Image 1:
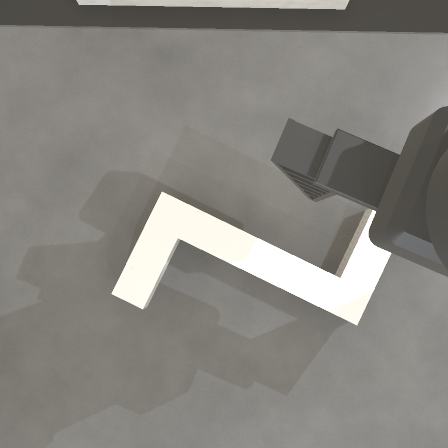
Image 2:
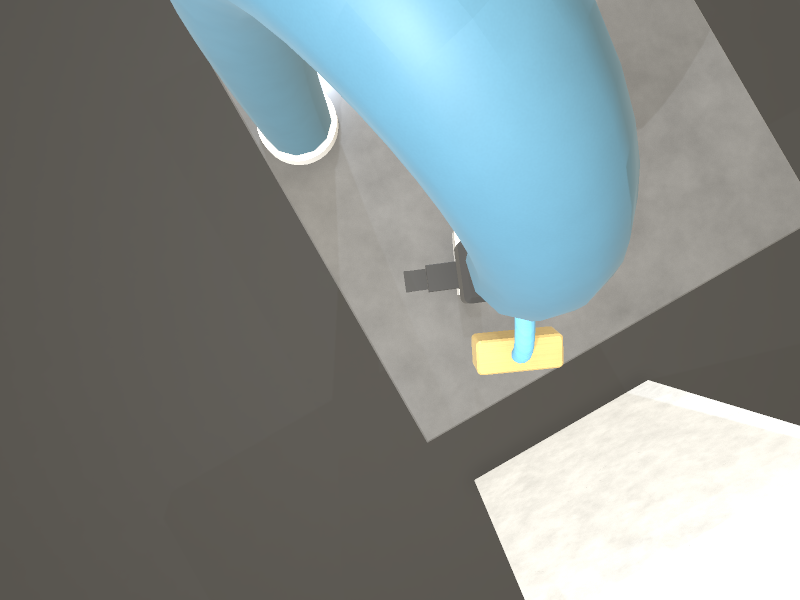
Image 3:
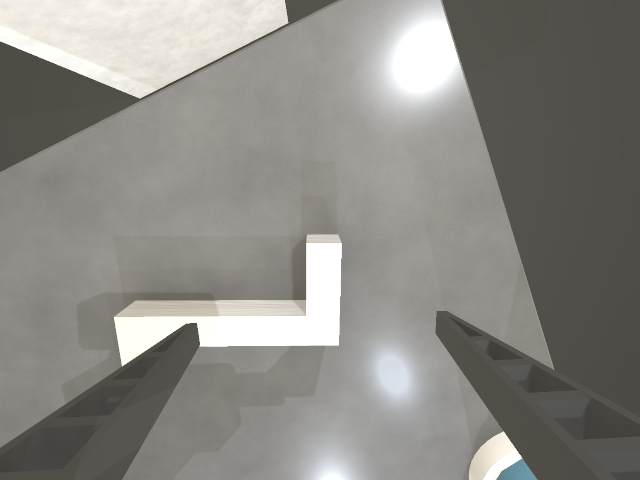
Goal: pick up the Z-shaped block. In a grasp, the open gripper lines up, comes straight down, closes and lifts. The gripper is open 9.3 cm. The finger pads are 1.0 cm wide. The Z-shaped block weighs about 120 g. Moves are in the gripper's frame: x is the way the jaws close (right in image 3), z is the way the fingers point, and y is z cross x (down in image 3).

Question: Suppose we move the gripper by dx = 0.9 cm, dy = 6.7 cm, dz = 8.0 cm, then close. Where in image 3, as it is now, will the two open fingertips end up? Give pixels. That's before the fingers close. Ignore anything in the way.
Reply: [265, 357] and [397, 351]

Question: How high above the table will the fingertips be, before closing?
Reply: 1.8 cm

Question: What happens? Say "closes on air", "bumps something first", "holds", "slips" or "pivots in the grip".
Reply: closes on air

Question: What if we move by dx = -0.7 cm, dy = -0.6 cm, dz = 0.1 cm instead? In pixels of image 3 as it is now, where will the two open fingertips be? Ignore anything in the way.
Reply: [180, 320] and [418, 309]

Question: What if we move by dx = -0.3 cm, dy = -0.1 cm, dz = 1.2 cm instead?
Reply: [202, 317] and [419, 307]

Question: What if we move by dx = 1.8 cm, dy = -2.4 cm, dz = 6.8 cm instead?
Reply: [266, 234] and [422, 228]
